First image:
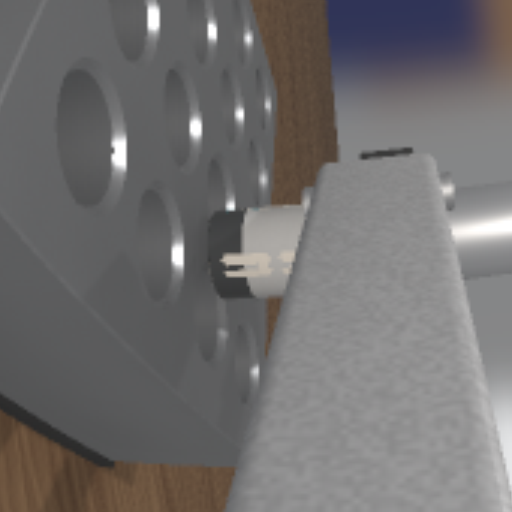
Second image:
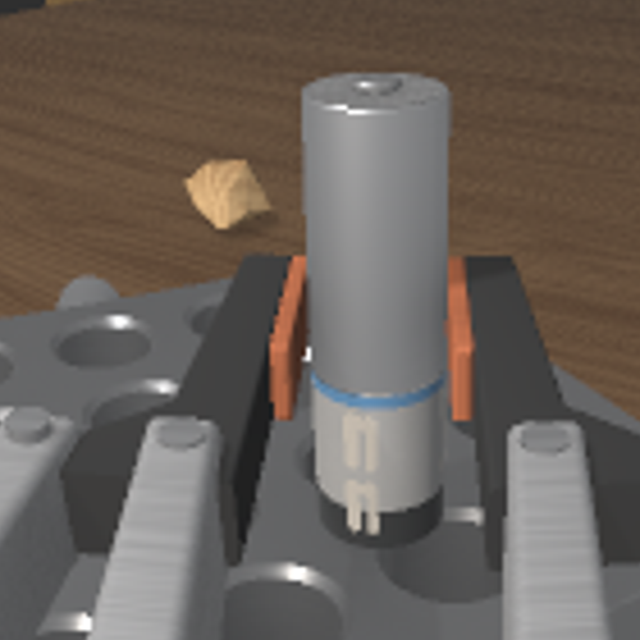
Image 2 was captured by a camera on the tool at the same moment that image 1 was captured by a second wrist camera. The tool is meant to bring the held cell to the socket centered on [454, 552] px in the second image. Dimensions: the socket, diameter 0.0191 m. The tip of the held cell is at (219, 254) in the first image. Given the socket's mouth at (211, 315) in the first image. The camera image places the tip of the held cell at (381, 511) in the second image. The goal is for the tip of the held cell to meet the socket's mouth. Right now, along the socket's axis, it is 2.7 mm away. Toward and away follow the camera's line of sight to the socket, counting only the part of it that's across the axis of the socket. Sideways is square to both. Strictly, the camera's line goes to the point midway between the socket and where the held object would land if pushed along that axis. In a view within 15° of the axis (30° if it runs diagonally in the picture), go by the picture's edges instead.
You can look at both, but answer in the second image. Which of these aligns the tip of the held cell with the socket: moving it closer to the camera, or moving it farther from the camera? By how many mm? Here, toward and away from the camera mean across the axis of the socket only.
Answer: 6 mm closer
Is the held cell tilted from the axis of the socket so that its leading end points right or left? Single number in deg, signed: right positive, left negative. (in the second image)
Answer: 0
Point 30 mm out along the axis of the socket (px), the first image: (360, 307)
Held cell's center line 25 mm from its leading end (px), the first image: (342, 246)
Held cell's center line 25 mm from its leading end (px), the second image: (378, 370)
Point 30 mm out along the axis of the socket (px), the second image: (459, 380)
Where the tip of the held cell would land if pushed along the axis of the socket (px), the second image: (381, 525)
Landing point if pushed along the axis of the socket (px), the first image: (207, 255)
